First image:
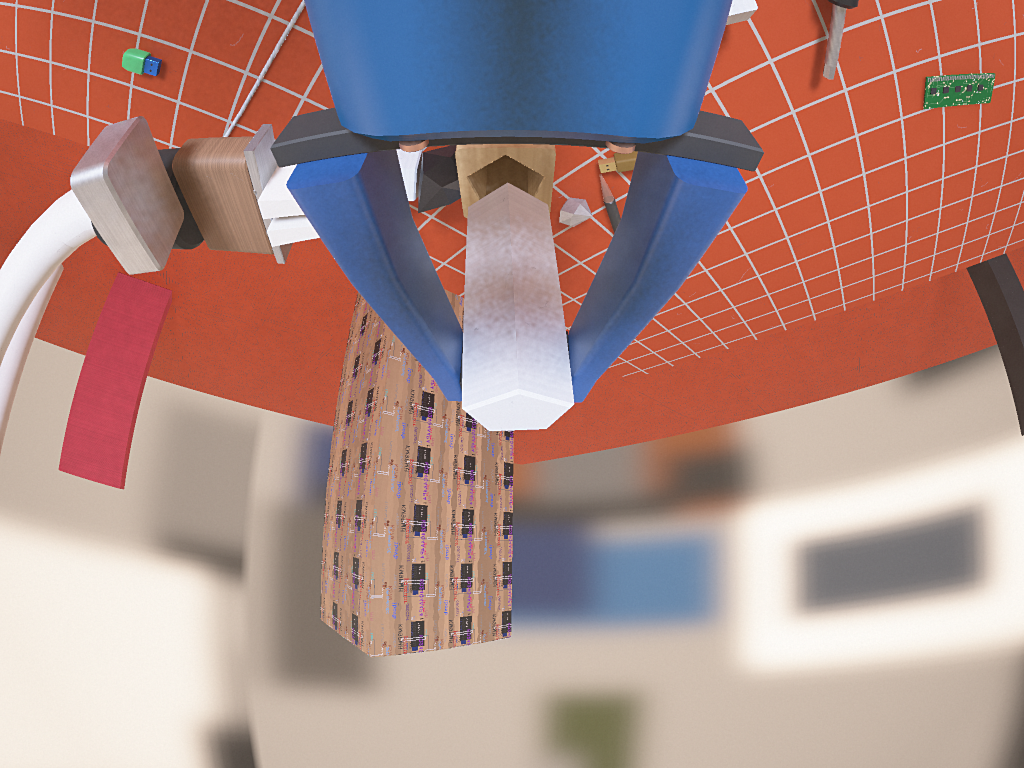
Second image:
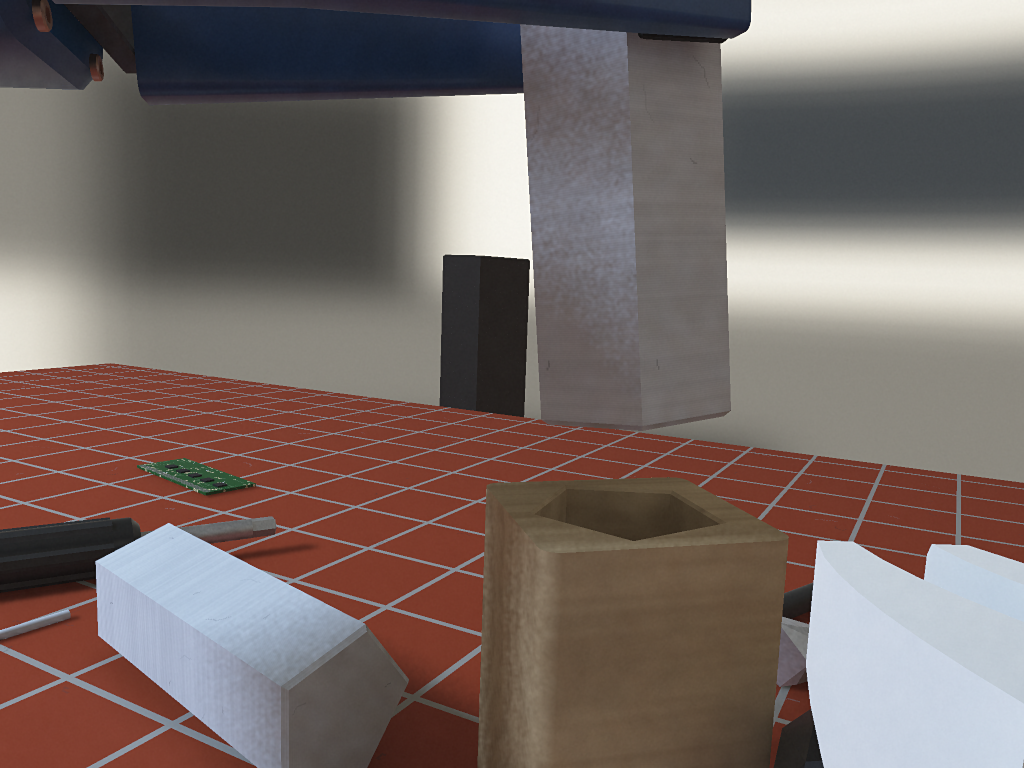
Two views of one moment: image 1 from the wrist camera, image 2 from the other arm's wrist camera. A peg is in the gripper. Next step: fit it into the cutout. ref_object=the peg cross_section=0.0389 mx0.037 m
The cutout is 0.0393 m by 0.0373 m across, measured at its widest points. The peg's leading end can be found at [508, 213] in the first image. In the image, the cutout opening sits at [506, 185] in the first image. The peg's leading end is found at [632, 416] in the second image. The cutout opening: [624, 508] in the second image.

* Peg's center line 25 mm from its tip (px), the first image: [509, 247]
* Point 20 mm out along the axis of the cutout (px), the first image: [505, 211]
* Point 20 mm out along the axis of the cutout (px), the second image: [629, 417]
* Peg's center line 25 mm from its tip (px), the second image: [628, 299]
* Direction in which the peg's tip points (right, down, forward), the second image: [0.06, 0.99, 0.10]
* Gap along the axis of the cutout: 19.9 mm
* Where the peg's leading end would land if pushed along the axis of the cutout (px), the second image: [627, 506]
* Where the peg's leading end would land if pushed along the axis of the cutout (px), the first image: [508, 187]
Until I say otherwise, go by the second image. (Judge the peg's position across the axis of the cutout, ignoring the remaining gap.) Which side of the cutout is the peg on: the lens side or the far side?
the far side
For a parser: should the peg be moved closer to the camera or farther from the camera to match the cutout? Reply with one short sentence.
It should be moved closer to the camera.
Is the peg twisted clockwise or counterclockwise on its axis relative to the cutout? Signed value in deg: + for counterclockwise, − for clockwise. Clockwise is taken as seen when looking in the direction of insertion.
0.0
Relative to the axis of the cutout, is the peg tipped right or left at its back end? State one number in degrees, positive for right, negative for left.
-5.5
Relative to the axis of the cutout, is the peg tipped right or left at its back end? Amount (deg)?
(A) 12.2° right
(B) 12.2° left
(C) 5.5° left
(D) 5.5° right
C
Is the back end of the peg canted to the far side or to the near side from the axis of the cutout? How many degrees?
0.8° to the far side
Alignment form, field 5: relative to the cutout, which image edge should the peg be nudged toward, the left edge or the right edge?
Left edge
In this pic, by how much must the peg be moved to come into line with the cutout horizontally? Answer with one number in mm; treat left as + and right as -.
+0.7 mm
